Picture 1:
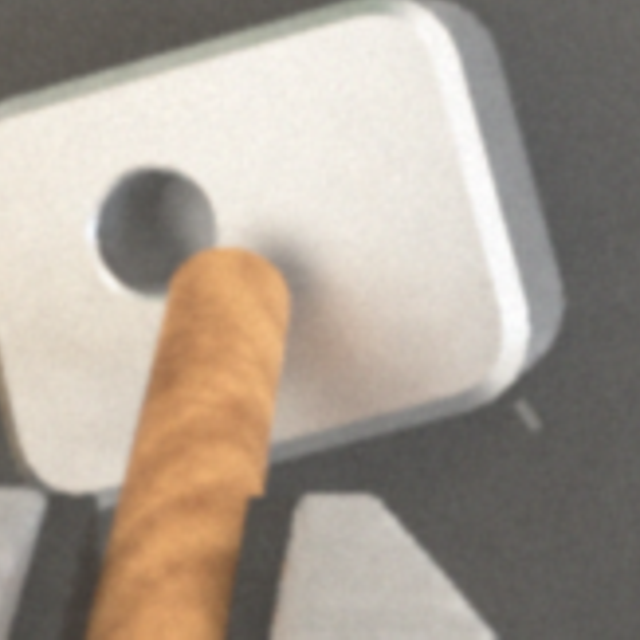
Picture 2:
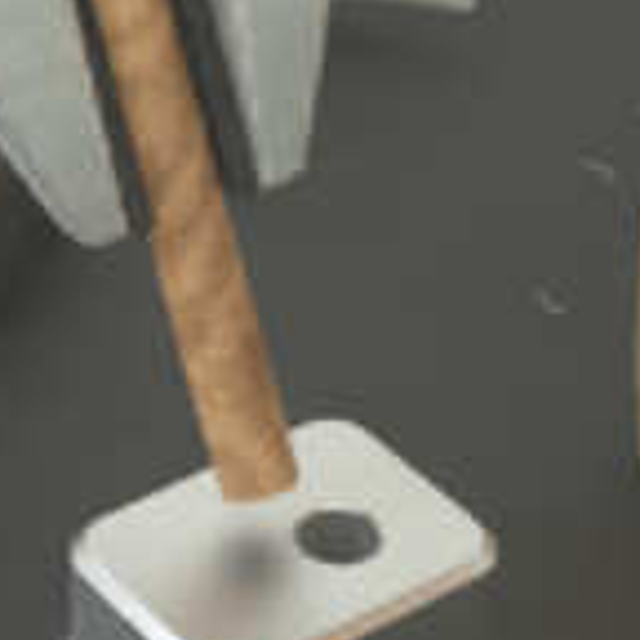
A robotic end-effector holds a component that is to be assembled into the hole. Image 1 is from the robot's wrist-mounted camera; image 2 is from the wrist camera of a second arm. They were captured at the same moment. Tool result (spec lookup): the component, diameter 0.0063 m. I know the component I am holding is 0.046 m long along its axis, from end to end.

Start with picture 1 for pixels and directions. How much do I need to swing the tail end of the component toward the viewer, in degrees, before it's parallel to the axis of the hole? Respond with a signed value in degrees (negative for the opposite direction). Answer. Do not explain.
-1
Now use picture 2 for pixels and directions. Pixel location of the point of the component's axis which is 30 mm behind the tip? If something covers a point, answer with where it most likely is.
(157, 118)
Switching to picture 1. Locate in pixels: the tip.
(228, 302)
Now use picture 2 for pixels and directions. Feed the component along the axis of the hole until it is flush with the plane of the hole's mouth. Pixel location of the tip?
(259, 524)
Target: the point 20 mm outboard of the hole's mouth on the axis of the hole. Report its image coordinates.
(351, 325)
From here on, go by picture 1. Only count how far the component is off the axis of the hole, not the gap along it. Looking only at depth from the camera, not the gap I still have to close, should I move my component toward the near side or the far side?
Toward the far side.
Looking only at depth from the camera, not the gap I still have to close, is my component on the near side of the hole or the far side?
It's on the near side.
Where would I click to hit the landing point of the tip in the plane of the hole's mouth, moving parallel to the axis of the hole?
(247, 295)
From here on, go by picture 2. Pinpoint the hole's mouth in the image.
(338, 534)
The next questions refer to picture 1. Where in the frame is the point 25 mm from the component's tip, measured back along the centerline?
(169, 608)
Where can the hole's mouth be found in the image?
(152, 232)
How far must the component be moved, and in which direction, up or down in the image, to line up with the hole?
4.6 mm up
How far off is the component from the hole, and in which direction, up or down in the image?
4.6 mm down
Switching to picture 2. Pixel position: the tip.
(261, 486)
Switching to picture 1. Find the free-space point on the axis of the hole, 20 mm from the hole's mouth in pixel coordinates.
(26, 266)
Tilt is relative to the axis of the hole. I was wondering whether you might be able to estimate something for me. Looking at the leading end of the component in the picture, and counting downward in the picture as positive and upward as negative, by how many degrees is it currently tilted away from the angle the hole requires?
-25°
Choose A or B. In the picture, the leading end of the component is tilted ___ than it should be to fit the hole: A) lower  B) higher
B
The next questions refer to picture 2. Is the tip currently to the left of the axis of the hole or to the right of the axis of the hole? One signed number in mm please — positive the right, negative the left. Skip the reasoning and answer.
-6.1
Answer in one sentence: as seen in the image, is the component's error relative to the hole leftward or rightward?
Its error is leftward.
